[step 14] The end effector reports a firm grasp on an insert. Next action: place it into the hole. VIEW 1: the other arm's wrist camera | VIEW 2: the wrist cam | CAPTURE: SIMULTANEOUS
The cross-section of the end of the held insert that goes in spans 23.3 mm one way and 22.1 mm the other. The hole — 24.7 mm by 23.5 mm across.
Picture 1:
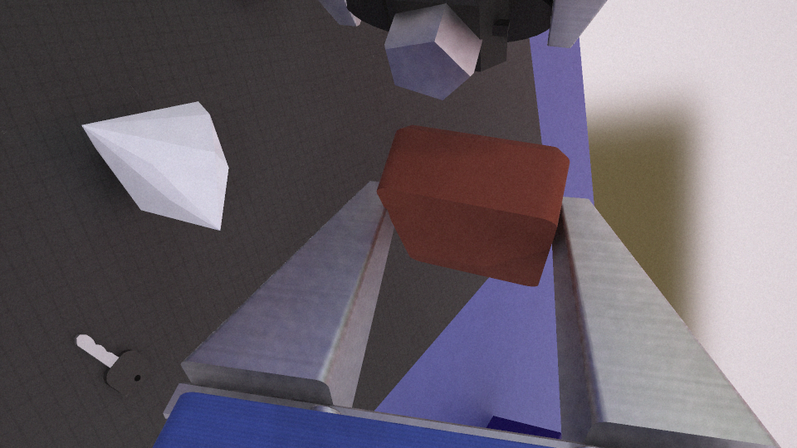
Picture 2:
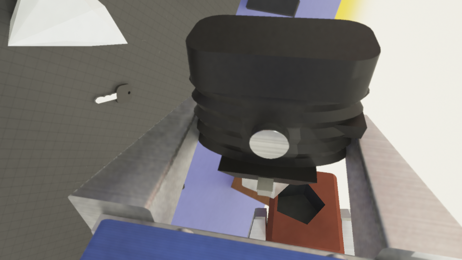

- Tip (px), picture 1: (425, 71)
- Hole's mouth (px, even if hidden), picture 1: (470, 182)
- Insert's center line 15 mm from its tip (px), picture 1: (439, 26)
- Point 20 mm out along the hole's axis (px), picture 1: (488, 113)
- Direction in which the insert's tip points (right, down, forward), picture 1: [-0.26, 0.90, -0.34]
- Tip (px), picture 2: (266, 176)
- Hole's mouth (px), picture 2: (298, 200)
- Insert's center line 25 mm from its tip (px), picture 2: (270, 134)
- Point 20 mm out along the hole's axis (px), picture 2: (305, 176)
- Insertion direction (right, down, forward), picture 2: [0.01, 0.72, 0.69]
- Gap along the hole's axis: 25.1 mm
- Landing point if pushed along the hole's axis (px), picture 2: (263, 207)
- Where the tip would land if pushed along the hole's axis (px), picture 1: (397, 157)
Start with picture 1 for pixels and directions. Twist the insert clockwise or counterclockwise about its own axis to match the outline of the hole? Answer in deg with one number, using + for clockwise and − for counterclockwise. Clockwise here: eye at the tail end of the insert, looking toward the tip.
0
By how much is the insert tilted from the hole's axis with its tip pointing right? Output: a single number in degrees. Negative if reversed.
1
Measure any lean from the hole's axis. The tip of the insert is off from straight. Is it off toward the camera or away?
toward
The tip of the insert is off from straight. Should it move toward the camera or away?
away
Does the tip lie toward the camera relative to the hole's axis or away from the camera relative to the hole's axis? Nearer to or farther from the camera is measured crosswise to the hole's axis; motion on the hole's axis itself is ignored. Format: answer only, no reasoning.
Toward
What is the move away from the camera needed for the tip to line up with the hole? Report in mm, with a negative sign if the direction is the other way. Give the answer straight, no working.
2.5
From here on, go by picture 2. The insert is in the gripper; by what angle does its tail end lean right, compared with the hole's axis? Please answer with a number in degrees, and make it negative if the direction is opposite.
-1
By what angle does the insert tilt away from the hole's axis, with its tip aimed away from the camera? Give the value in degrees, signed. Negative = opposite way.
-2
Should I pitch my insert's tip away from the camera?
Yes.
